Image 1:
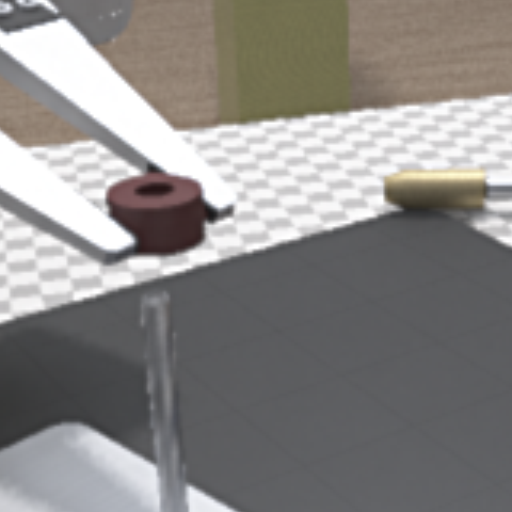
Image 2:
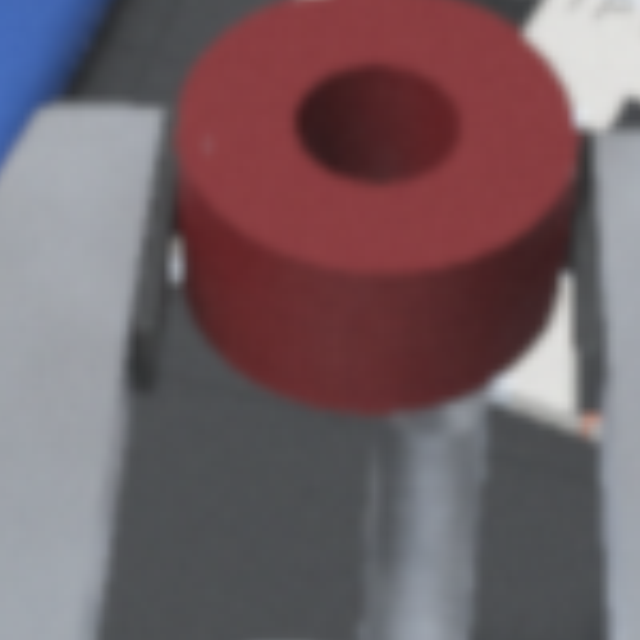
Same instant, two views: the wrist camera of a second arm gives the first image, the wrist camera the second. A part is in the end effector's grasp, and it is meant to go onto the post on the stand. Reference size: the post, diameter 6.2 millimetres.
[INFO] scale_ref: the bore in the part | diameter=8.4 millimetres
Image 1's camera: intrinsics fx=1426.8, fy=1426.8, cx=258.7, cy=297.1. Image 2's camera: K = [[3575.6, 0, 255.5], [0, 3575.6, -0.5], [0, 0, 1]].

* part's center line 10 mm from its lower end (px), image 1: (154, 193)
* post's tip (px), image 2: (433, 380)
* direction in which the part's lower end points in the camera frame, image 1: [0.05, 0.90, 0.43]
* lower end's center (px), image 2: (371, 269)
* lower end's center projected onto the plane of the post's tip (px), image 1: (162, 285)
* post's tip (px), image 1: (155, 294)
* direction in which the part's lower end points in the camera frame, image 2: [-0.01, 0.72, 0.69]
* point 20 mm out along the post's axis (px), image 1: (147, 204)
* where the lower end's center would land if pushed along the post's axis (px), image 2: (364, 402)
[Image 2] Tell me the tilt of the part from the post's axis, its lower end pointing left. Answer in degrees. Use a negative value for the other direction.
0
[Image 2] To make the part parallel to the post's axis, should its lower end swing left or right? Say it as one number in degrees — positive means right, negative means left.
0
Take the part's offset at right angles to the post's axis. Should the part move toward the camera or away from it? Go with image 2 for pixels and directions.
away
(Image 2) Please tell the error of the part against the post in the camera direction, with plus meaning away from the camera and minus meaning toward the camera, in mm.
-1.9 mm
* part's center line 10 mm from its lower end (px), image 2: (377, 135)
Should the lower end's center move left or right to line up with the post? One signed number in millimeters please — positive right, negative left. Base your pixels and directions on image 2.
3.7
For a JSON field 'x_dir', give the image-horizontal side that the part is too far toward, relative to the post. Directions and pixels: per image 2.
left
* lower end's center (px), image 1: (158, 238)
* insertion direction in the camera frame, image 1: [0.05, 0.90, 0.43]
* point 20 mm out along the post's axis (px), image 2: (451, 123)
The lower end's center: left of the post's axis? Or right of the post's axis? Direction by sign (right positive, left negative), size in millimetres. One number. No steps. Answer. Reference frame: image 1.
1.7
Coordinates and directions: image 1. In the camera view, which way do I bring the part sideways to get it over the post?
To the left
